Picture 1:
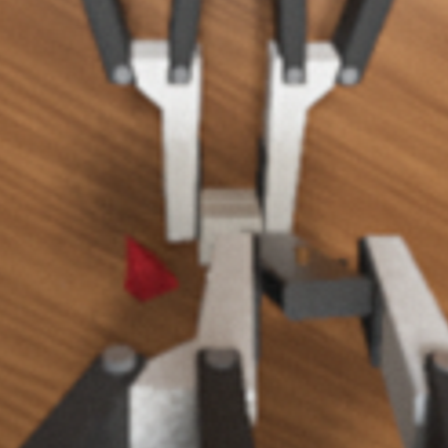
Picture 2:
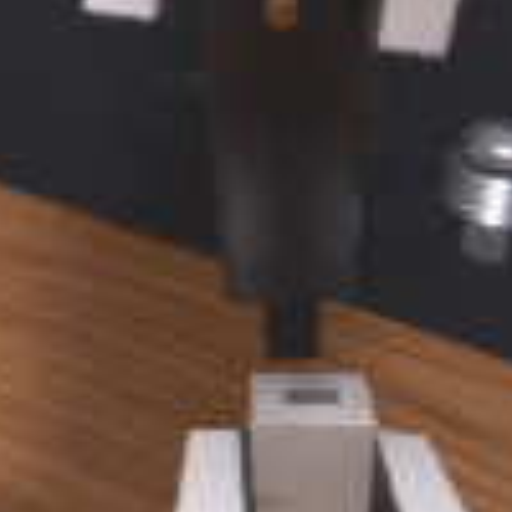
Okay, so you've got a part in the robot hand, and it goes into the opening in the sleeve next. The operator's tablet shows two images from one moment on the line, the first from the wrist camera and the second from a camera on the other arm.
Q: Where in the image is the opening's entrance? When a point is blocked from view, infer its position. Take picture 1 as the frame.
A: (231, 241)

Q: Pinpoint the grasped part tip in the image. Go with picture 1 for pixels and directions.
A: (248, 238)

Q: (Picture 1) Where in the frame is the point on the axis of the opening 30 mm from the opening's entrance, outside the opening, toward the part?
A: (242, 292)

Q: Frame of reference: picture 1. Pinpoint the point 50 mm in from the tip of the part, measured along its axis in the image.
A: (295, 273)

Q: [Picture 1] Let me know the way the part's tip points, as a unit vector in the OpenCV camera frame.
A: [-0.22, 0.09, 0.97]

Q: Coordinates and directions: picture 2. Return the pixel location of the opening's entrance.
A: (311, 395)

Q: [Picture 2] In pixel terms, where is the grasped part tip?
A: (292, 351)

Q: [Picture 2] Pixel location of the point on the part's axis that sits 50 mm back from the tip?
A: (280, 31)

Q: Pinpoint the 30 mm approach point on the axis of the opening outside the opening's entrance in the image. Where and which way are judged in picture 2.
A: (323, 202)

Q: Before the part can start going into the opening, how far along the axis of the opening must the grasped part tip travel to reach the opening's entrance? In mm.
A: 10.0 mm

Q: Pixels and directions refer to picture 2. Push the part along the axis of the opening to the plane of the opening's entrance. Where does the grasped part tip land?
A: (289, 415)

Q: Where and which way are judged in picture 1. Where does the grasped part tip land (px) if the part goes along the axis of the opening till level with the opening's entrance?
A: (245, 223)

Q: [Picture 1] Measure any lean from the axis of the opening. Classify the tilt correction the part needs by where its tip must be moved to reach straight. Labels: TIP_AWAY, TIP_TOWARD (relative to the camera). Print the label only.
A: TIP_TOWARD

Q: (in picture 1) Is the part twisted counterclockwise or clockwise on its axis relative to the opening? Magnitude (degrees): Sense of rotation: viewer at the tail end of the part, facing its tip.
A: Unclear from this view: probably between 16 degrees clockwise and 19 degrees counterclockwise. I'd look again from closer, or from another side.

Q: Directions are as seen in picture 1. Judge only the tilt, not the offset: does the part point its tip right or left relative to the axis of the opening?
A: Left

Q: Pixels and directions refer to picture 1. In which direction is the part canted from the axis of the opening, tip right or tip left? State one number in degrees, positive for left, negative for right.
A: 9

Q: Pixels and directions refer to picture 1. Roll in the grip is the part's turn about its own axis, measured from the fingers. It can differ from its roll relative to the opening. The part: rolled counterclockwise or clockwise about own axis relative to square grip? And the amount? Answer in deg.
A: Hard to tell from this view: probably between 2 degrees clockwise and 32 degrees counterclockwise. A closer look or another angle would help.

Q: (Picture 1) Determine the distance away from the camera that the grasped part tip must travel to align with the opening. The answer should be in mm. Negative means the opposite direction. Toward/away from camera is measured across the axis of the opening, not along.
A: 4.2

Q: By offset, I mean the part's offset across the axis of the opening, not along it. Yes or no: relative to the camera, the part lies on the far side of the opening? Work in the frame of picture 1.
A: No
